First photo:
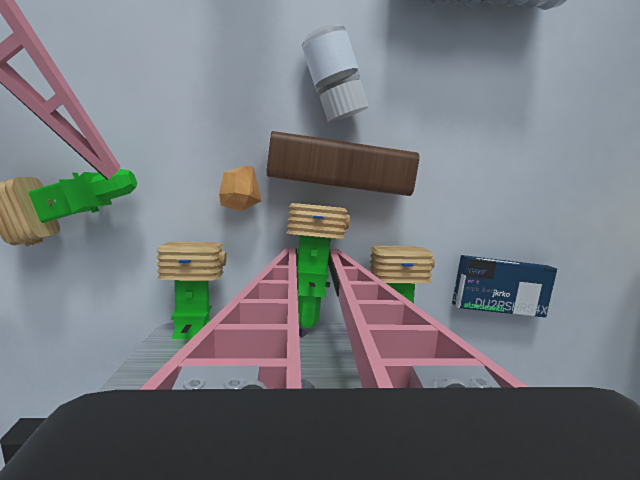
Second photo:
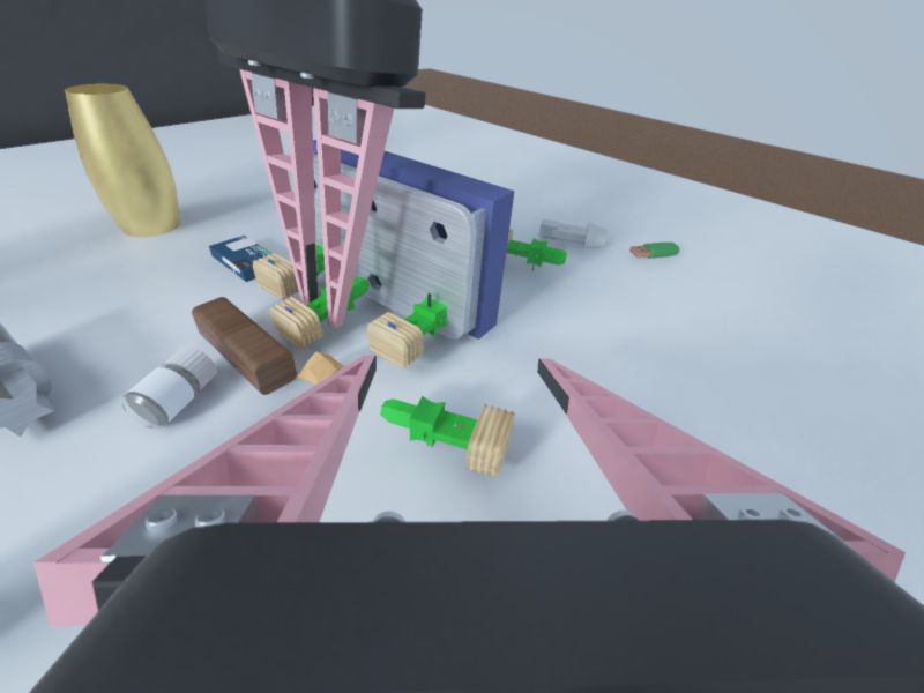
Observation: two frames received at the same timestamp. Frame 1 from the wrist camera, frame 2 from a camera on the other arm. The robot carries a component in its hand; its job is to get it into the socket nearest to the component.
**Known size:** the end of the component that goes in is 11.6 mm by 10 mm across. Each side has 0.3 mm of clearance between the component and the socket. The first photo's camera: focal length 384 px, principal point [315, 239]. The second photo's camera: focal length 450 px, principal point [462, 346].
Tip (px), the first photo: [306, 325]
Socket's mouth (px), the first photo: [296, 332]
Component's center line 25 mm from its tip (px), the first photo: [311, 274]
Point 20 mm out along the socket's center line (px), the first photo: [297, 292]
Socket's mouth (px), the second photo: [374, 282]
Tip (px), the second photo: [365, 282]
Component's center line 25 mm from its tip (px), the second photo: [333, 301]
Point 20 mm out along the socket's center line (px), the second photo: [350, 295]
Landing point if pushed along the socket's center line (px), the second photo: [369, 280]
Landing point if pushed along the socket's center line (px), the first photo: [306, 332]
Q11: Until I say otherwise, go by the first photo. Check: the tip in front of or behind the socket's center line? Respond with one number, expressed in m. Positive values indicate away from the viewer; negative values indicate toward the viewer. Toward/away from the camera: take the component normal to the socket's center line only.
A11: 0.0013
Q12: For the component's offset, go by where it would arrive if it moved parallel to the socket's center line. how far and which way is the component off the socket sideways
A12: 4.9 mm right
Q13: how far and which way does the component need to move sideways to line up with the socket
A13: 4.9 mm left
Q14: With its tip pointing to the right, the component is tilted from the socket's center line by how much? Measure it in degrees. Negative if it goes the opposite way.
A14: -4
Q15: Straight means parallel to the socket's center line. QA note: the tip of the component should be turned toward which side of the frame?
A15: Right
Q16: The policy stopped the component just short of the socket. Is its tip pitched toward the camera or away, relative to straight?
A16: Its tip is pitched toward the camera.
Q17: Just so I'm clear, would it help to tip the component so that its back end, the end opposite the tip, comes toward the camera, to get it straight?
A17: Yes
